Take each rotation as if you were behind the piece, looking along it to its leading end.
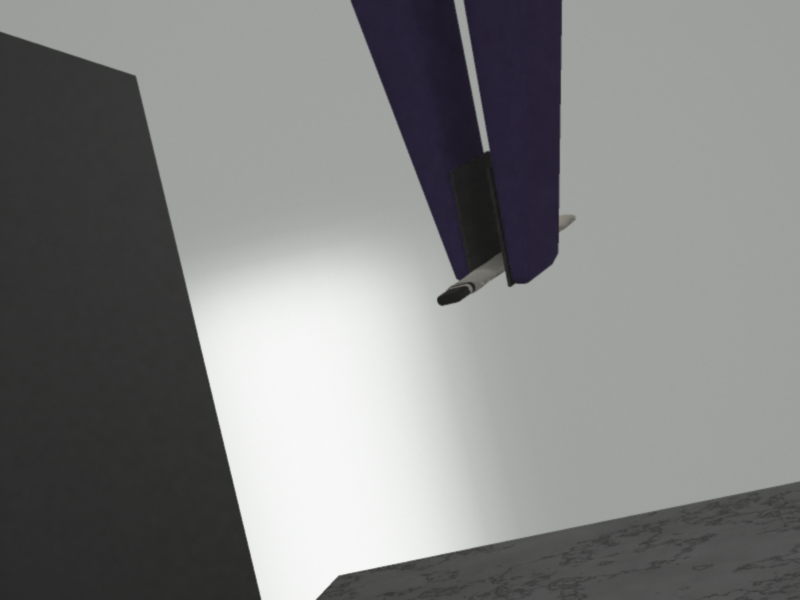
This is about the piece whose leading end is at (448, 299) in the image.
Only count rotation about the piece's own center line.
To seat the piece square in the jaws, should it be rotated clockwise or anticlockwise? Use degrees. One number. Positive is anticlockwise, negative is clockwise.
11
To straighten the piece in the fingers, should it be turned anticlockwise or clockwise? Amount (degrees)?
anticlockwise, 11°
